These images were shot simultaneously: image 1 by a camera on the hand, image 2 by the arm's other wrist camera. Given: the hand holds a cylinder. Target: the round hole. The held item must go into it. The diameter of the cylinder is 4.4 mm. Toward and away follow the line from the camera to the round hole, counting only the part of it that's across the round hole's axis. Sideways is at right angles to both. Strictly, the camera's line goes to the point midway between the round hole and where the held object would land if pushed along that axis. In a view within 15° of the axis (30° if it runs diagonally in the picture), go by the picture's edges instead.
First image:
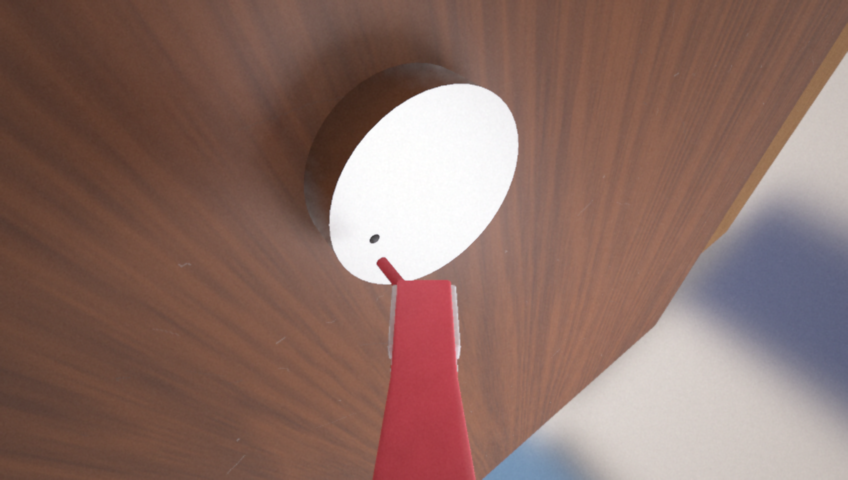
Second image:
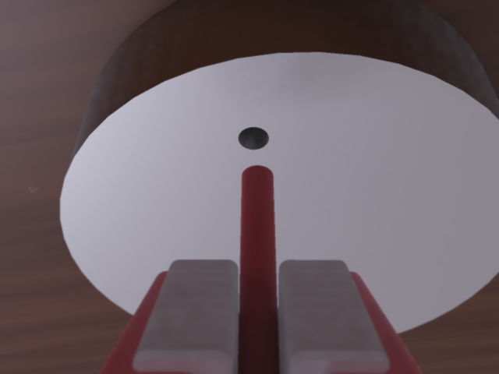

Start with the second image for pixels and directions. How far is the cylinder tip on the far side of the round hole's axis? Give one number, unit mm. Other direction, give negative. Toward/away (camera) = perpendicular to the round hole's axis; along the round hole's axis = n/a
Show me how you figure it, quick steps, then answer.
The second image: tip at (257, 176), round hole at (253, 138)
The first image: tip at (381, 261), round hole at (374, 238)
Let g be the gap along the axis, d the offset away from the second image's camera, and s the offset to the right in the second image
s ≈ 0.5 mm
In the second image it looks 5.2 mm out along the axis: 0.67 g + 0.74 d = 5.2
In the first image it looks -3.2 mm across the axis (right is positive): 0.92 d + 0.39 s = -3.2
Solving: g = 11.8 mm, d = -3.7 mm
Answer: -3.7
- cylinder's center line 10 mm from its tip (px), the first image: (396, 280)
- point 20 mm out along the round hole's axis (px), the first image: (403, 273)
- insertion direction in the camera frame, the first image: [-0.56, -0.58, 0.60]
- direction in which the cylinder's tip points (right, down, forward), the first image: [-0.56, -0.58, 0.60]
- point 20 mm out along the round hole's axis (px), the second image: (253, 241)
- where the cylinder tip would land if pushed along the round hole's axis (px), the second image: (257, 120)
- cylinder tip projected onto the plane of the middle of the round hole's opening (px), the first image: (365, 241)

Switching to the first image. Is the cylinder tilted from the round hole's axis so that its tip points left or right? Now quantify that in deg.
0°
